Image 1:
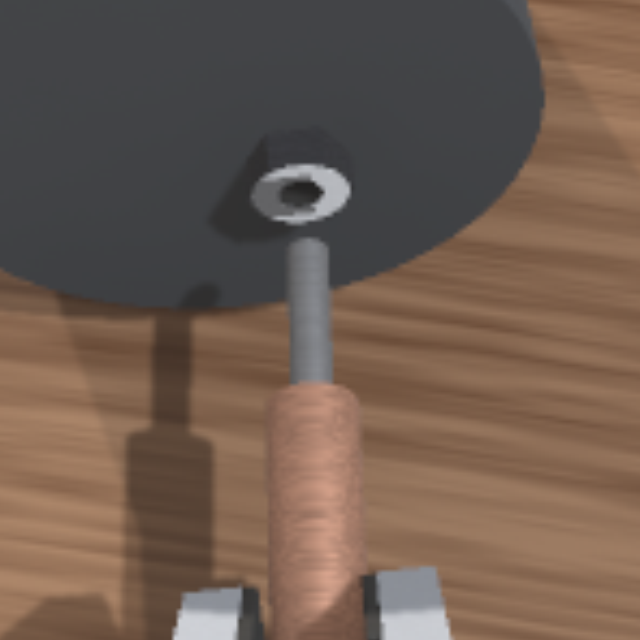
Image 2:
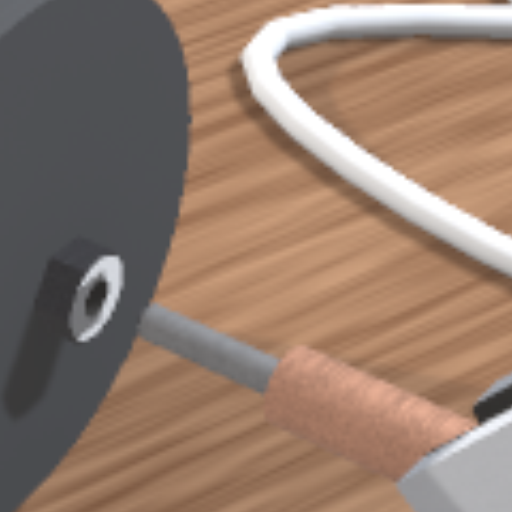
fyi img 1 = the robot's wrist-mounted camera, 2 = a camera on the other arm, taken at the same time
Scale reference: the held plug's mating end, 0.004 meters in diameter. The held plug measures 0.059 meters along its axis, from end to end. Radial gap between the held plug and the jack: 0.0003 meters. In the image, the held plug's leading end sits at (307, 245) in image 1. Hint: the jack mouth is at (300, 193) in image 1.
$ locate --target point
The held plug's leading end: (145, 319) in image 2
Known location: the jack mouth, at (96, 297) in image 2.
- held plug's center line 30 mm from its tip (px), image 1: (316, 523)
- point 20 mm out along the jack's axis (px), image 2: (257, 367)
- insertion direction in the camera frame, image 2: [-0.82, -0.33, 0.47]
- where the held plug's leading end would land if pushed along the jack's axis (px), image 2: (97, 298)
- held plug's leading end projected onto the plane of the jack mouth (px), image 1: (302, 194)
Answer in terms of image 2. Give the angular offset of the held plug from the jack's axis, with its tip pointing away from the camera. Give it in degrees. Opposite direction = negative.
3
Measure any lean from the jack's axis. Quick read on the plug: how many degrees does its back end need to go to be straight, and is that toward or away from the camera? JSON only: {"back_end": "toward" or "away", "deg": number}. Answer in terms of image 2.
{"back_end": "away", "deg": 3}
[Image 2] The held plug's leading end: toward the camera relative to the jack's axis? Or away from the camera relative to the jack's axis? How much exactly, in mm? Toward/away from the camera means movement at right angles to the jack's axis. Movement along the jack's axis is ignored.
away, 0.2 mm
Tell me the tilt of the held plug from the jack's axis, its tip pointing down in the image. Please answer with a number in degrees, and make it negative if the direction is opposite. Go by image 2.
-1
